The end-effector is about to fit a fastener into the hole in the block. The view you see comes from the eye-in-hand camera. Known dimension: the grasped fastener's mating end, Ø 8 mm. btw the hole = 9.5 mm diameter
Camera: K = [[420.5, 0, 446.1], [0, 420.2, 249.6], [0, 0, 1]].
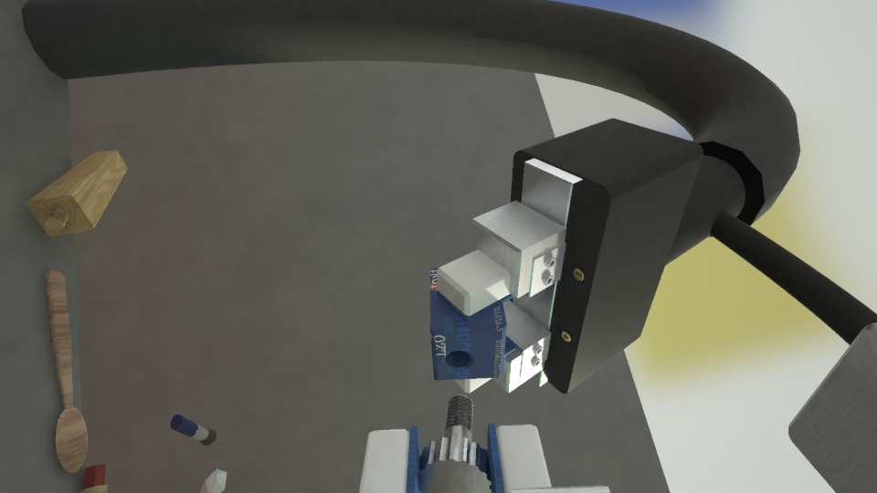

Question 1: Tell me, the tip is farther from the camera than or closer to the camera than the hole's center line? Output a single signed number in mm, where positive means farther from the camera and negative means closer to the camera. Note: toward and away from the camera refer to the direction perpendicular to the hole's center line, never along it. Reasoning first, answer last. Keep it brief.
Tip at (461, 403), hole at (458, 361)
Gap along the axis ≈ 21.1 mm
Pushed straight in, it lands at (457, 350)
Its miss has a component of 10.3 px closer to the camera
Scale that way ≈ 1.85 px/mm
Offset = 10.3 / 1.85 = 5.6 mm
Answer: -5.6
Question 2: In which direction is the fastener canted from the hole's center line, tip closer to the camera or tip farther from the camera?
farther
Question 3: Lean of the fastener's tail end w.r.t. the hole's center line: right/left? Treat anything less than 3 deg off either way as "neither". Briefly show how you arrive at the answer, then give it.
Tip at (461, 403)
20 mm back along its center line: (456, 458)
If it were straight, that would be at (465, 467)
The difference has a component of 8.3 px left
At about 3.68 px/mm, that's 8.3 / 3.68 = 2.3 mm
Its tail end leans asin(2.3 / 20) = 7° that way, so its tip points right
Answer: left
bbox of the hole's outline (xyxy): [445, 352, 471, 369]
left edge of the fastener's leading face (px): (448, 403)
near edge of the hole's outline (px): (457, 352)
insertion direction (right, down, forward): [-0.03, -0.59, 0.81]
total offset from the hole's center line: 5.6 mm
